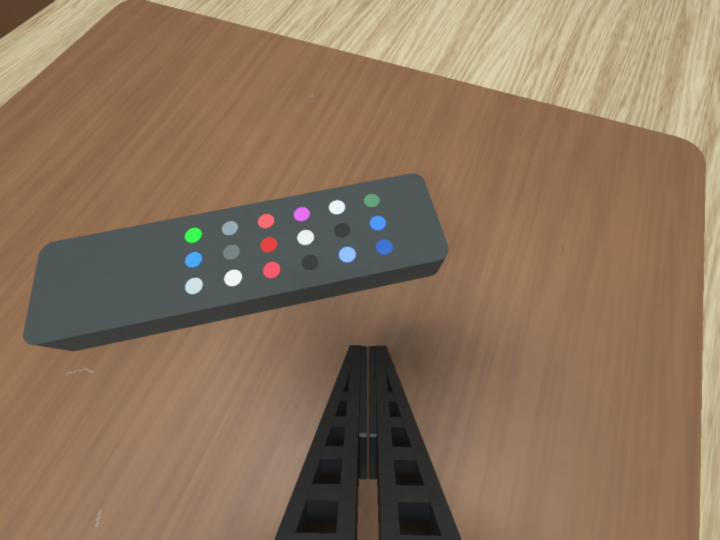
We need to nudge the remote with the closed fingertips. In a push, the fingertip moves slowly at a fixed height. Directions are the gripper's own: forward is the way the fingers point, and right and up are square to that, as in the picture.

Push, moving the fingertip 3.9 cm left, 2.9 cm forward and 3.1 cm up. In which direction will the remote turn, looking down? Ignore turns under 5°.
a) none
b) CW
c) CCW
c

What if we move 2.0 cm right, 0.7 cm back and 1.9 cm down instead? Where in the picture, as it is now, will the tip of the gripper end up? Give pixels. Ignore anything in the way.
(421, 415)

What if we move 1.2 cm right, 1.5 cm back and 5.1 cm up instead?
(409, 246)

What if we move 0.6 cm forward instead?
(368, 354)
